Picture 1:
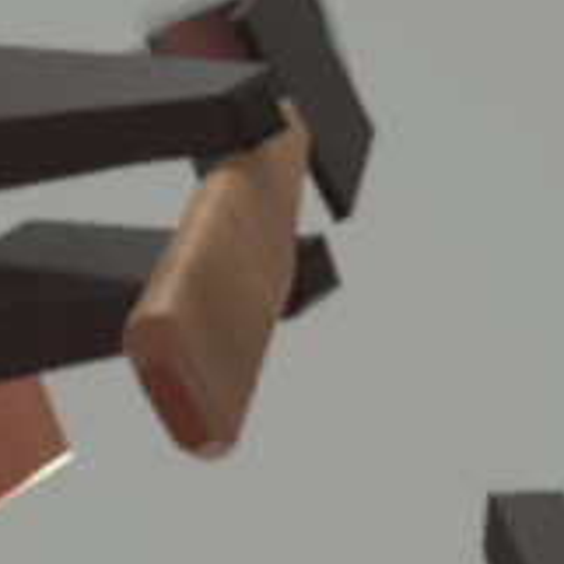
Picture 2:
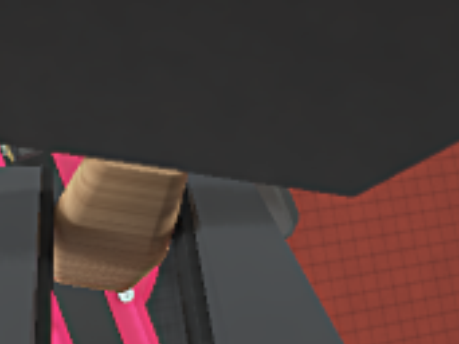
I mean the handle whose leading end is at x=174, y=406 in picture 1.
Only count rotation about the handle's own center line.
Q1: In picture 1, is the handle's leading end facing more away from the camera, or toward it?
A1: Toward
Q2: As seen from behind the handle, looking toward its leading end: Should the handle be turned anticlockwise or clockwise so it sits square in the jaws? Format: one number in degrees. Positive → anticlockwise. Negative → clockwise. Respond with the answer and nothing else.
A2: +9
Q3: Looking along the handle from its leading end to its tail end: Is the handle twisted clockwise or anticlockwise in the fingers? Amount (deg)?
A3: Anticlockwise, 9°
